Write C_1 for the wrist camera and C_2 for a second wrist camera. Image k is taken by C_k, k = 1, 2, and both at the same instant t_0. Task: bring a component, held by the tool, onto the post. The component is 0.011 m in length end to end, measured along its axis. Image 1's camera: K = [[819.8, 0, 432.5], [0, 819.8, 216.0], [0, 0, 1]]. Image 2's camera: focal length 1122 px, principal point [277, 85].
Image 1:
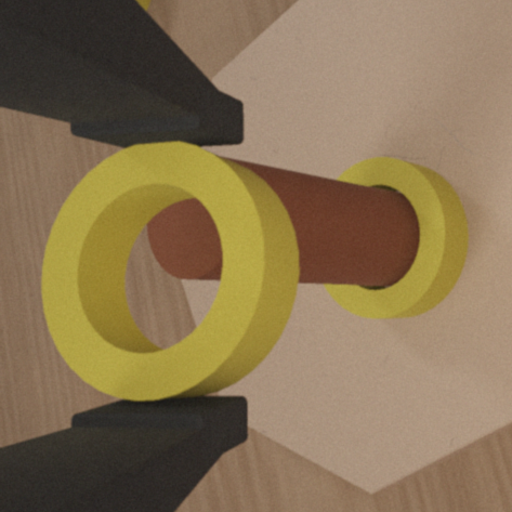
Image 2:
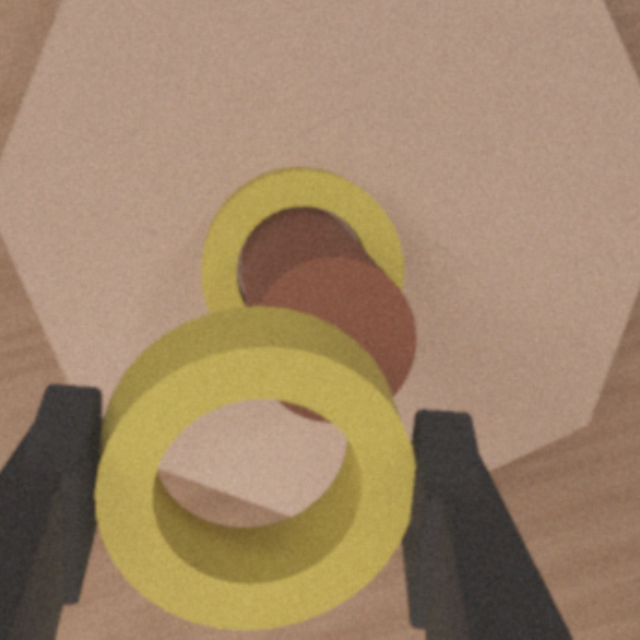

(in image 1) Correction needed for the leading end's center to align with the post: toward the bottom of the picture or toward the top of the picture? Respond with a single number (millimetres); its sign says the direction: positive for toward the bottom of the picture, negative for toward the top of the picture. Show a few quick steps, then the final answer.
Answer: Leading end at [191, 274], post at [189, 215]
Gap along the axis ≈ 9.2 mm
Pushed straight on, it lands at [234, 276]
Its miss has a component of 57.3 px toward the bottom of the picture
Scale that way ≈ 5.99 px/mm
Offset = 57.3 / 5.99 = 9.6 mm
Final answer: -9.6
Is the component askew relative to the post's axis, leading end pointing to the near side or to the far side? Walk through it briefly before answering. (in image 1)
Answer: Leading end at [191, 274]
10 mm back along its center line: [150, 267]
If it were straight, that would be at [137, 272]
The difference has a component of 11.1 px to the near side
At about 4.64 px/mm, that's 11.1 / 4.64 = 2.4 mm
Its rear end leans asin(2.4 / 10) = 14° that way, so its leading end points to the far side
Final answer: Far side
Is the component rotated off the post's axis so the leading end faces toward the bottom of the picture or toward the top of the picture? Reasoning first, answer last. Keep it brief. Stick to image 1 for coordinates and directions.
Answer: Leading end at [191, 274]
10 mm back along its center line: [150, 267]
If it were straight, that would be at [137, 272]
The difference has a component of 6.3 px toward the top of the picture
At about 7.04 px/mm, that's 6.3 / 7.04 = 0.9 mm
Its rear end leans asin(0.9 / 10) = 5° that way, so its leading end points toward the bottom of the picture
Final answer: Down
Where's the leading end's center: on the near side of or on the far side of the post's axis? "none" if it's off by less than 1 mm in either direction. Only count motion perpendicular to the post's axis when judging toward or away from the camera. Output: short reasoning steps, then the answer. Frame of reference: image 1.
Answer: Image 1: leading end at [191, 274], post at [189, 215]
Image 2: leading end at [250, 442], post at [334, 340]
Let g be the gap along the axis, d the offset away from image 1's camera, and s the offset downward in image 1
s ≈ 9.6 mm
In image 1 it looks -1.4 mm out along the axis: 0.75 g + 0.66 d - 0.03 s = -1.4
In image 2 it looks 6.8 mm out along the axis: 0.24 g - 0.8 d - 0.54 s = 6.8
Solving: g = 9.3 mm, d = -12.2 mm
Final answer: Near side
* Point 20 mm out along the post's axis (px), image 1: [86, 203]
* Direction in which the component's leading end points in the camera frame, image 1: [0.30, 0.17, 0.94]
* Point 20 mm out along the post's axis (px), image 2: [352, 379]
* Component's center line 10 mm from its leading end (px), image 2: [257, 490]
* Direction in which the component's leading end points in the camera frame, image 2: [-0.10, -0.25, 0.96]
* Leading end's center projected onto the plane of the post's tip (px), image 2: [248, 420]
